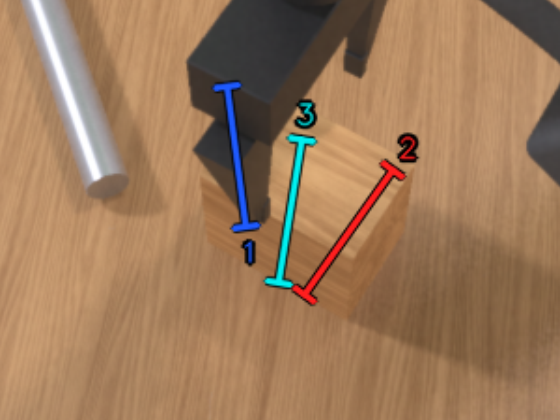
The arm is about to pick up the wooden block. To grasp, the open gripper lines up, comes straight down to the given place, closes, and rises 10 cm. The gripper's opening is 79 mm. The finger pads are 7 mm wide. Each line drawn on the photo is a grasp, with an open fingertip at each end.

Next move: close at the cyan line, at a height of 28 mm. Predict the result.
It's held firmly, and lifts cleanly.
